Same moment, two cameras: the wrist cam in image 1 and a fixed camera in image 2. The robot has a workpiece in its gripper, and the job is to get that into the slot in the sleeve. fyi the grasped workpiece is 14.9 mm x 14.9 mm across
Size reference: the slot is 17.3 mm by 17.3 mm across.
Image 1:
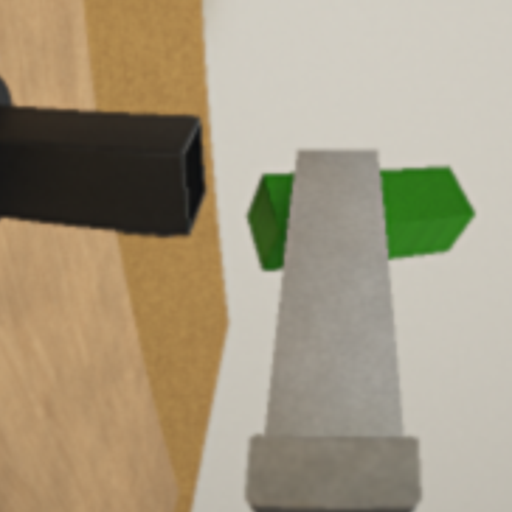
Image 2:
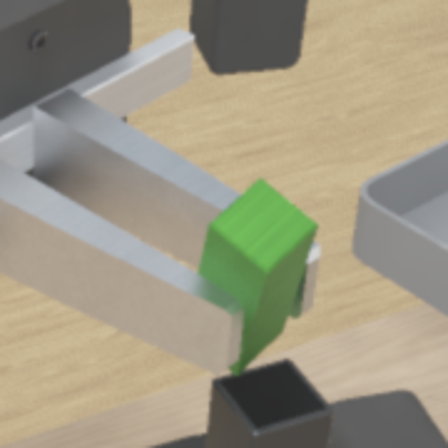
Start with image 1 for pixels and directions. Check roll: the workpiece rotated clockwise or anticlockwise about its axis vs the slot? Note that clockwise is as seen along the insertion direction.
anticlockwise
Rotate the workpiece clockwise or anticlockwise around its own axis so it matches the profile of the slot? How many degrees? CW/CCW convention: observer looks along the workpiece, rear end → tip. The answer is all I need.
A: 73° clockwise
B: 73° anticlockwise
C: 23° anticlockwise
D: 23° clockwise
D
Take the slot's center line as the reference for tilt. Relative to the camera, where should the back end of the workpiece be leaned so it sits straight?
Toward the camera
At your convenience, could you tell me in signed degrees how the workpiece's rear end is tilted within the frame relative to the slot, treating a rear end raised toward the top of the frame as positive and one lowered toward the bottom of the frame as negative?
+3°
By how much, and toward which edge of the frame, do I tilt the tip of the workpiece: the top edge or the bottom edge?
3° toward the top edge
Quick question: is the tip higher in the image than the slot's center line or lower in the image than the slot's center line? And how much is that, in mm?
10 mm lower
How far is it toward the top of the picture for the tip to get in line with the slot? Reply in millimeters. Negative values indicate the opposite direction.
+10
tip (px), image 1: (260, 223)
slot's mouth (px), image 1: (195, 174)
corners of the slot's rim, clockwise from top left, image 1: (200, 122), (205, 190), (190, 229), (183, 156)
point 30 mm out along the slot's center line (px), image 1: (336, 178)
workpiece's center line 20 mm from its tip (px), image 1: (348, 218)
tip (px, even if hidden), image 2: (233, 333)
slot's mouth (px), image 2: (272, 394)
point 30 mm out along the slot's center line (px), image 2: (286, 283)
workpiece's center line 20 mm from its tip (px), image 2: (245, 289)
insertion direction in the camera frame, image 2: [-0.02, 0.77, 0.64]
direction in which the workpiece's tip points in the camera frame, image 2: [-0.03, 0.42, 0.91]
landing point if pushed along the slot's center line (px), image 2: (228, 385)
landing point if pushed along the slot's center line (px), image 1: (191, 219)
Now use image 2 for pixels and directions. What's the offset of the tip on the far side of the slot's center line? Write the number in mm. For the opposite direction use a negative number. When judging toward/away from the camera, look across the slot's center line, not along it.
+1
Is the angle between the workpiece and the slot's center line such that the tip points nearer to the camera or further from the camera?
further
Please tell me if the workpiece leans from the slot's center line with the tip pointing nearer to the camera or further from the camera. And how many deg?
25° further
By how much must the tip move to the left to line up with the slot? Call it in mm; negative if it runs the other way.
-10
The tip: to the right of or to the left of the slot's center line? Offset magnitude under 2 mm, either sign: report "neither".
left
